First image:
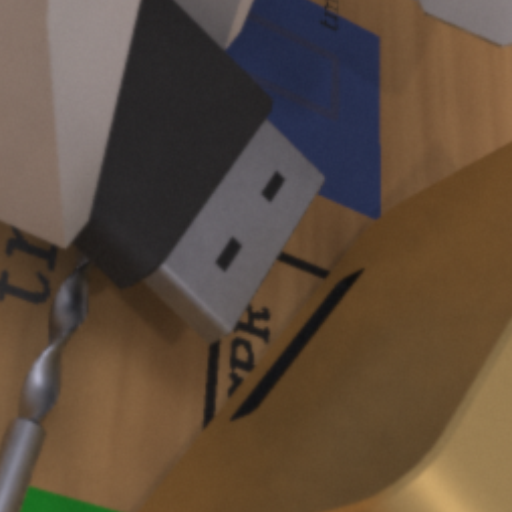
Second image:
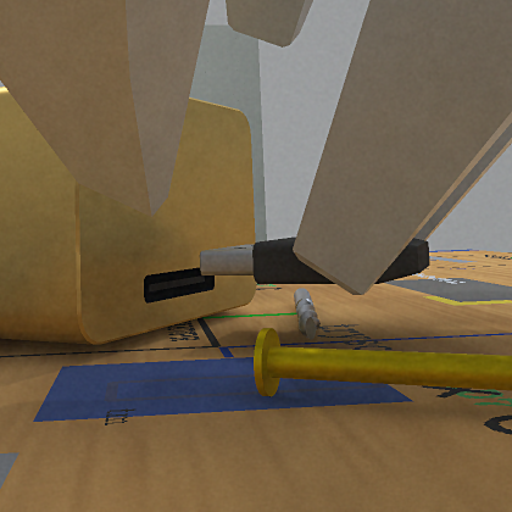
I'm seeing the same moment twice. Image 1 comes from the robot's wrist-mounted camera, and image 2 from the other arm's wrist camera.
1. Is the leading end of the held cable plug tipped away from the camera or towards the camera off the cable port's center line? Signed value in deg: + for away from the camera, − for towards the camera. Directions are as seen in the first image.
5
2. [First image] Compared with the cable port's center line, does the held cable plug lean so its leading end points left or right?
right
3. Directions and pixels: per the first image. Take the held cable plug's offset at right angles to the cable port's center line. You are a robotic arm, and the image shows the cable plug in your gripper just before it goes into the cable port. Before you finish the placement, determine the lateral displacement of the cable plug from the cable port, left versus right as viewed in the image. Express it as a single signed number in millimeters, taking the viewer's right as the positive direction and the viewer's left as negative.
+3 mm
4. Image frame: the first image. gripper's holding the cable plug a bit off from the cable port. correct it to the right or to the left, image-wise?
to the left
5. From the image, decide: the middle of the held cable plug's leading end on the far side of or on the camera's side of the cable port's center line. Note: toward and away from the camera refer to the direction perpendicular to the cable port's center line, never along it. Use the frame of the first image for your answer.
camera's side
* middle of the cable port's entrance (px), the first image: [300, 340]
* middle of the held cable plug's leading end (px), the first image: [270, 257]
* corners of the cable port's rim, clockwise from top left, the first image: [339, 279], [368, 265], [254, 412], [225, 424]
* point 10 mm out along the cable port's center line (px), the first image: [244, 273]
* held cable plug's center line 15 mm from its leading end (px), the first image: [175, 163]
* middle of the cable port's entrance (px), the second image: [182, 283]
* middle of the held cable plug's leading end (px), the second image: [225, 258]
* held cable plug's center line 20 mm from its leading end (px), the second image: [326, 257]
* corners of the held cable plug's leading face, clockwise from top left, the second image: [198, 250], [246, 244], [247, 265], [199, 276]
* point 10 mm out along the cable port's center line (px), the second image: [226, 283]
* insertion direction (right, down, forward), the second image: [-0.87, 0.08, 0.49]
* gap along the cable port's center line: 10 mm
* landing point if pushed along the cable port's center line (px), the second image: [180, 258]
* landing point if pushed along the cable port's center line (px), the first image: [329, 326]
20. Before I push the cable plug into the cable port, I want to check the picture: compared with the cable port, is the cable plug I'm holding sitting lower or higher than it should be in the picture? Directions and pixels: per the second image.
higher
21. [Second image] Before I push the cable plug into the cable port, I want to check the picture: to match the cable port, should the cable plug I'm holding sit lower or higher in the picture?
lower
